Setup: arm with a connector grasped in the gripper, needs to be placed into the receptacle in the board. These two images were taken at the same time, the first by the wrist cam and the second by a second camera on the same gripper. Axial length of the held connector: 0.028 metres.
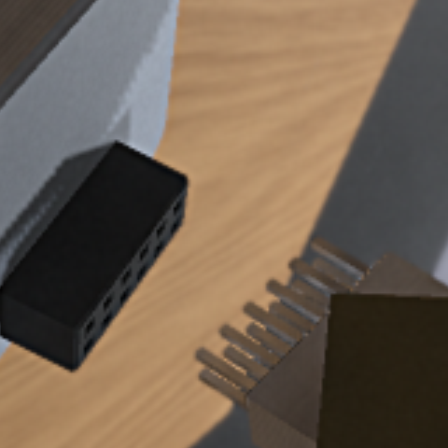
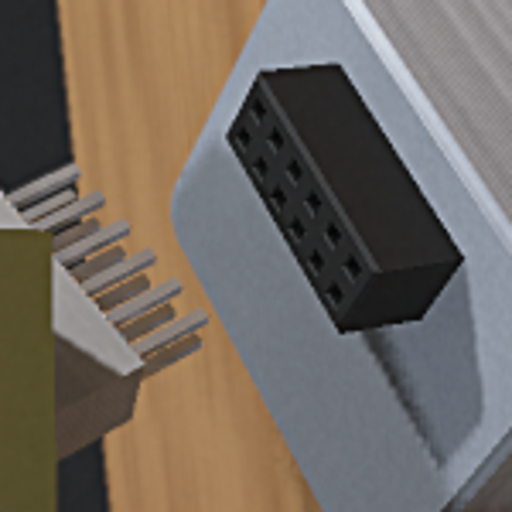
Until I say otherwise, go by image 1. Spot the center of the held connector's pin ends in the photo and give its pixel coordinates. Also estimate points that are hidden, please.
(259, 306)
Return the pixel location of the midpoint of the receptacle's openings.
(134, 274)
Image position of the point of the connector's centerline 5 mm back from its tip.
(298, 330)
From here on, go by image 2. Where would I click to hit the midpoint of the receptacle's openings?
(295, 200)
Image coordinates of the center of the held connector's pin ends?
(136, 253)
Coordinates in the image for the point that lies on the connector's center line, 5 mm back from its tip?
(87, 279)
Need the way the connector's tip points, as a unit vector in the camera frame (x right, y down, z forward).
[0.83, -0.42, 0.36]
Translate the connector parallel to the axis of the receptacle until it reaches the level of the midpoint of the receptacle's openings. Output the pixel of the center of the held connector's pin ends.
(272, 233)
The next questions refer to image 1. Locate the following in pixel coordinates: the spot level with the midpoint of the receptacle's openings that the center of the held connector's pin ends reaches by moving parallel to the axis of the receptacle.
(138, 245)
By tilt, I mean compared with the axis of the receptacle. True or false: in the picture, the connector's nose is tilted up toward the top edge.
True
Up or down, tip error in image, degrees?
Up 5°
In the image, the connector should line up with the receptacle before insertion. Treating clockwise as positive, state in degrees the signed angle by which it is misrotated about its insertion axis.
-2°
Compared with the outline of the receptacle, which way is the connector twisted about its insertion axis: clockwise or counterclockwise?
It's twisted counterclockwise.
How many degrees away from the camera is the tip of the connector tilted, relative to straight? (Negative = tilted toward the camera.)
17°
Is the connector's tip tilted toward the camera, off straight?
No.
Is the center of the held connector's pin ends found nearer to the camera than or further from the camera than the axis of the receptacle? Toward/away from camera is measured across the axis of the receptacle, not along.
nearer
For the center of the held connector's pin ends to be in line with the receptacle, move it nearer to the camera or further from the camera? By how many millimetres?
further, 3.8 mm
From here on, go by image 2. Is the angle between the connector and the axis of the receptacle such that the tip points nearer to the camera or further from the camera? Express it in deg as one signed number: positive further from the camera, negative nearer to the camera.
-2
